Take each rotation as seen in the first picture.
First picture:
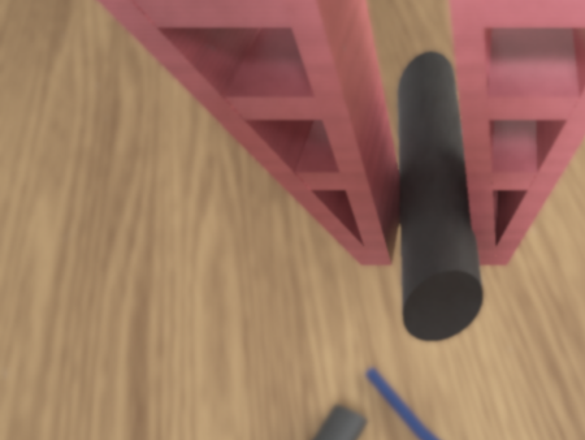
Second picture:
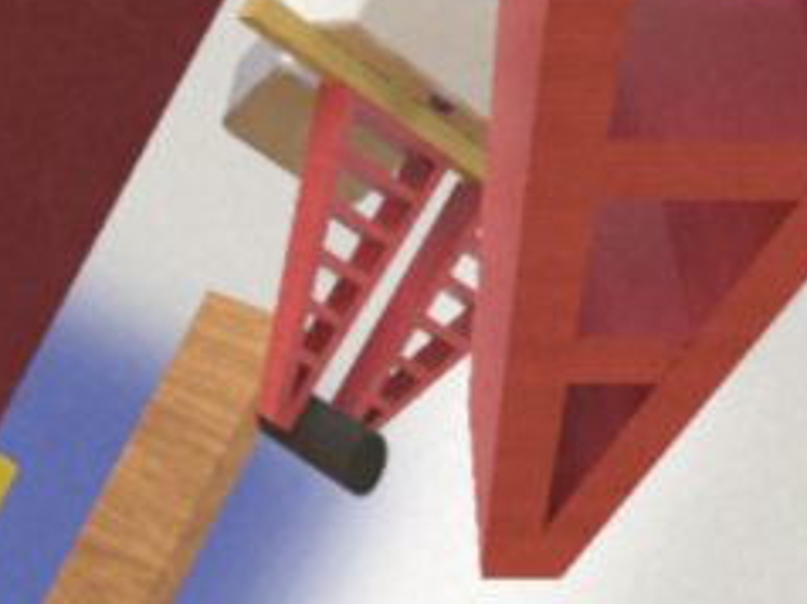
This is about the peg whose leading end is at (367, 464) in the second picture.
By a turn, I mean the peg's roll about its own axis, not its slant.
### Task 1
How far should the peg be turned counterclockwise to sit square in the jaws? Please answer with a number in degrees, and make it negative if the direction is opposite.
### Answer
19
